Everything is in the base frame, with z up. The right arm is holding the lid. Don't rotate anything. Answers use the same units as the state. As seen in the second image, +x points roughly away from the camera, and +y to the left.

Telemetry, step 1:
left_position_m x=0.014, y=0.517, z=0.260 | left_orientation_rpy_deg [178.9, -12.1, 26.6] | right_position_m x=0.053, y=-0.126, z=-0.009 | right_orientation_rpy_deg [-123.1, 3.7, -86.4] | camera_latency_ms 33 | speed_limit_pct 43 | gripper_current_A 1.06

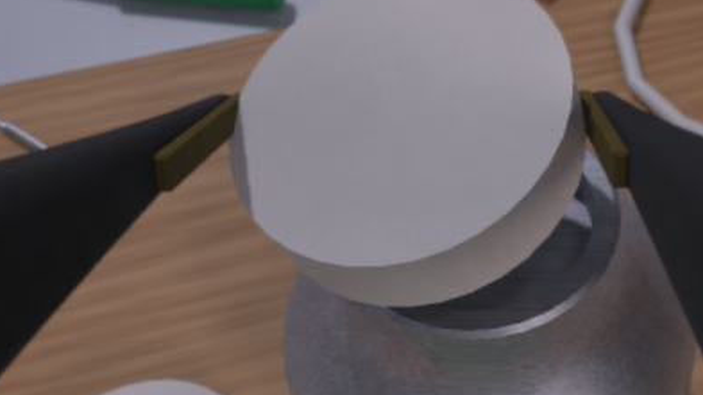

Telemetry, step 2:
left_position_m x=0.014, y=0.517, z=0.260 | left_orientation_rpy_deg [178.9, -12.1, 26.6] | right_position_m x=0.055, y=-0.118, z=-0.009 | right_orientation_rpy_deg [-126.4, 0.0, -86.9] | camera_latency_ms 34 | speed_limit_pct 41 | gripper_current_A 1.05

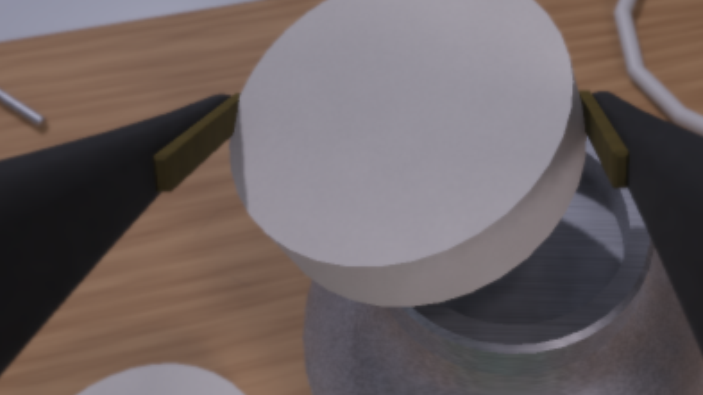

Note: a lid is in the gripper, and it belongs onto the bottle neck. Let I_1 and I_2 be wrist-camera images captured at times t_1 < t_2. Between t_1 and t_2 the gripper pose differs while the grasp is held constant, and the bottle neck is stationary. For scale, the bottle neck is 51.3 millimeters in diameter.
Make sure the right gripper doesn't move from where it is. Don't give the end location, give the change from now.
x=0.000, y=0.000, z=0.000
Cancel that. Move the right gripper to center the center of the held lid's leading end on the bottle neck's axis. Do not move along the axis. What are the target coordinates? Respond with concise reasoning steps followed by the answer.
Now at x=0.055, y=-0.118, z=-0.009
Move by x=-0.004, y=-0.016, z=0.000
x: 0.055 - 0.004 = 0.051
y: -0.118 - 0.016 = -0.134
z: -0.009 + 0.000 = -0.009
So: x=0.051, y=-0.134, z=-0.009
